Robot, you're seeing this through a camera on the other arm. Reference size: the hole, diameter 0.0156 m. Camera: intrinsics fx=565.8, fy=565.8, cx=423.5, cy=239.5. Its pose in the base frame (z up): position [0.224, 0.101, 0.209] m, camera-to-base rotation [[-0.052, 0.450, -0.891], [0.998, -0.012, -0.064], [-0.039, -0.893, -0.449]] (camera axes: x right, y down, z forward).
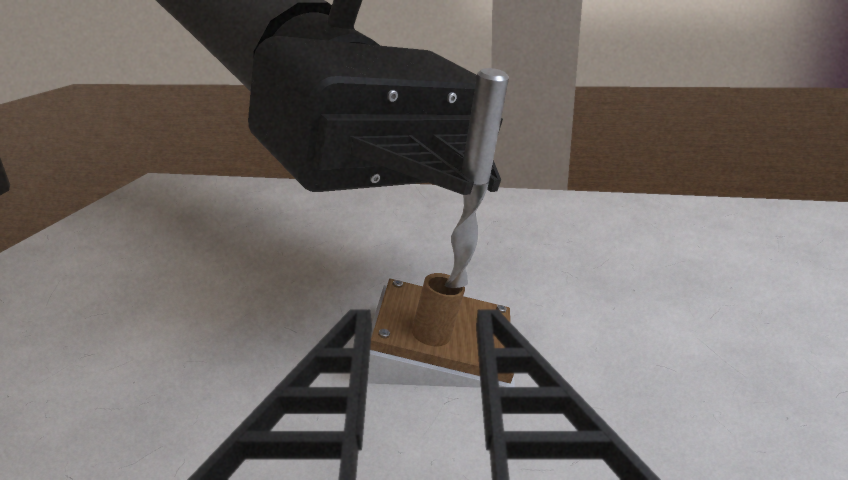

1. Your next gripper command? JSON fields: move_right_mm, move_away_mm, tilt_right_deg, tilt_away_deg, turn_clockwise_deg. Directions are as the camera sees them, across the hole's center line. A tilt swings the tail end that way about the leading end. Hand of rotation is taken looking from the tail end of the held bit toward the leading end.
{"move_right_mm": -5.1, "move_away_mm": 0.7, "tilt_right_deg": 5, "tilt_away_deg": 7, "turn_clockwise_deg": 0}

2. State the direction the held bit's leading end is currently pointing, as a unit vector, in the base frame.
[-0.12, -0.15, -0.98]

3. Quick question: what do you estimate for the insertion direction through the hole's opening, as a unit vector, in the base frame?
[-0.01, -0.25, -0.97]

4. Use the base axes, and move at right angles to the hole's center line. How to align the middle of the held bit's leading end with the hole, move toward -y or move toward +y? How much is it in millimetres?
-y, 5 mm

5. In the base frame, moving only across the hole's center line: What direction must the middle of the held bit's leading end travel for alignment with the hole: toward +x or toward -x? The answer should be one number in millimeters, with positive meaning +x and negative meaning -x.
-1

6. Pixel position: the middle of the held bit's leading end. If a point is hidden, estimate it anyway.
[456, 284]

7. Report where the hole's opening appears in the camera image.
[444, 284]

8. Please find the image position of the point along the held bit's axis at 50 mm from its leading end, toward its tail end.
[472, 191]

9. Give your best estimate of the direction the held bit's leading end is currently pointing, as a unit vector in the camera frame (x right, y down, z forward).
[-0.11, 0.83, 0.55]

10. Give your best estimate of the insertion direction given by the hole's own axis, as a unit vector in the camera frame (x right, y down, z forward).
[-0.21, 0.86, 0.46]

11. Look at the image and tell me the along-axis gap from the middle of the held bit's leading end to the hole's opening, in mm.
2 mm

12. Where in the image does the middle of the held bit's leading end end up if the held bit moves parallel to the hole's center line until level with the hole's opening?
[454, 288]

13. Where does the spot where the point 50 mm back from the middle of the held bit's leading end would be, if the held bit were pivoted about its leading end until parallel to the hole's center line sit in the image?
[484, 188]
